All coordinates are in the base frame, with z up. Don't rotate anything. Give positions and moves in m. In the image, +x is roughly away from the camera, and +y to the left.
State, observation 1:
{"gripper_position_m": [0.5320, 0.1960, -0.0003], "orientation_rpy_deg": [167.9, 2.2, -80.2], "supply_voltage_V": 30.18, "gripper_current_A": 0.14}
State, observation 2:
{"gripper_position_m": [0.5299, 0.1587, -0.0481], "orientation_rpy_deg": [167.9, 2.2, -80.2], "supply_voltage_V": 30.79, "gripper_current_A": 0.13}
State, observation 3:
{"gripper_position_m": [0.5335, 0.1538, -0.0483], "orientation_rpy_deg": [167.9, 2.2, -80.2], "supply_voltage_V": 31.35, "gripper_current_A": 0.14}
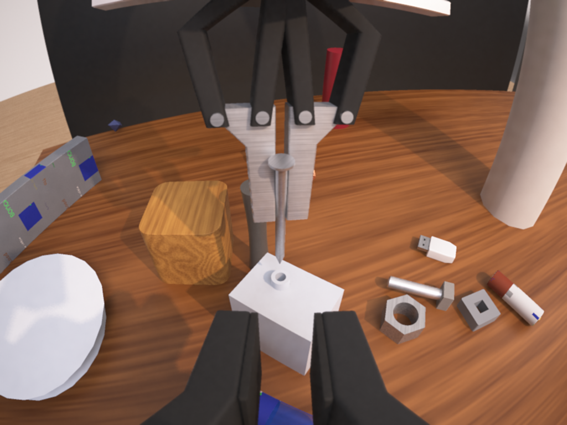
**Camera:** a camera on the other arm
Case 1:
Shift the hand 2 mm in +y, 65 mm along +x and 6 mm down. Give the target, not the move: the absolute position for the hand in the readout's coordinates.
[0.5985, 0.1558, -0.0543]
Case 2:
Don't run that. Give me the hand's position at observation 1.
[0.5320, 0.1960, -0.0003]
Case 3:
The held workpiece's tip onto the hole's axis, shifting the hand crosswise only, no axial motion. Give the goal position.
[0.5305, 0.1533, -0.0483]
